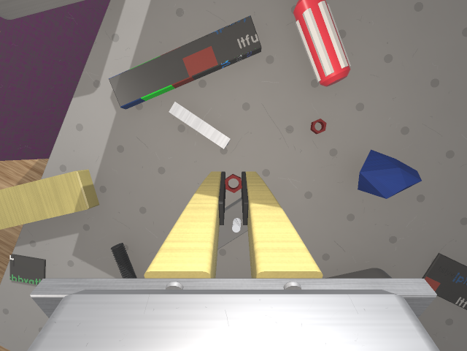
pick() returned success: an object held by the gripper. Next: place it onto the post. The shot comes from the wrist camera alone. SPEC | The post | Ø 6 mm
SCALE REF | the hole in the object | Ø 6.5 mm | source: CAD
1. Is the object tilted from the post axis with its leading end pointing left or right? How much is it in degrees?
Can't tell exactly from this view: probably between 24 deg left and 8 deg right. A closer look or another angle would help.
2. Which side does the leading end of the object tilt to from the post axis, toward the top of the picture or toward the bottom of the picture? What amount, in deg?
Can't tell exactly from this view: probably between 8 deg up and 25 deg down. I'd look again from closer, or from another side.
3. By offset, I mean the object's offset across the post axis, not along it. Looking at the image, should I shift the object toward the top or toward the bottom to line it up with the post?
Shift it toward the bottom of the image.
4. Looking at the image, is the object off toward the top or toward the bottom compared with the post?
It's off toward the top of the image.
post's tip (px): (236,228)
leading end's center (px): (233,182)
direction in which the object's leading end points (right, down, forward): [0.01, -0.12, 0.99]
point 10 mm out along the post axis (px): (235,234)
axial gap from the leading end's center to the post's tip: 12.0 mm
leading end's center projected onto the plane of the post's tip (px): (234,179)
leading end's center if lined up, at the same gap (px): (235,235)
